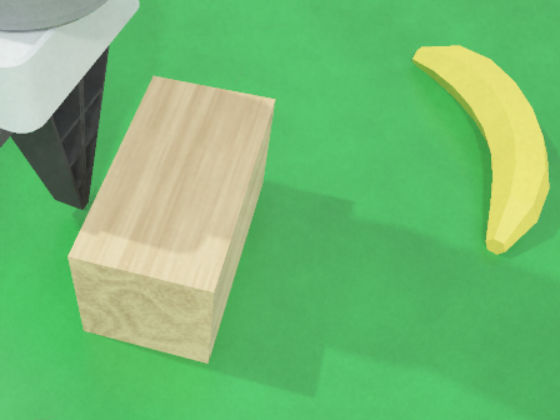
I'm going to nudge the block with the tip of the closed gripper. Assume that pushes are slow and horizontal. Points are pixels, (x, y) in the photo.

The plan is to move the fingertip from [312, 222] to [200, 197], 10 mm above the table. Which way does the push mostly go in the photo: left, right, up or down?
left

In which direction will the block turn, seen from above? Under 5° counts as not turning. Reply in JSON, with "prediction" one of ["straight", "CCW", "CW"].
{"prediction": "CCW"}
